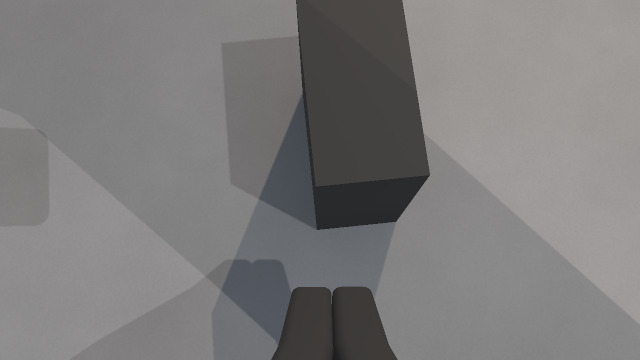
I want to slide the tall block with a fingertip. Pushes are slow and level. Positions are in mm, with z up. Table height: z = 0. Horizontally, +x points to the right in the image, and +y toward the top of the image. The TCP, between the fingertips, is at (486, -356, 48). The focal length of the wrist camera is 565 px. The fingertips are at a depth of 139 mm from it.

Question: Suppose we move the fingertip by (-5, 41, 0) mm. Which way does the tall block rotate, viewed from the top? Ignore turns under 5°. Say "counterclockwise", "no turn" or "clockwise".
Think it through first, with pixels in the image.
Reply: The push goes from (331, 323) to (312, 164).
In the image, it goes mostly up.
The center of mass is at (352, 125). Projected to the push's height, it's at (356, 103).
The push's line passes left of the center of mass.
Pushing up, left of the center of mass, turns it clockwise.
Answer: clockwise
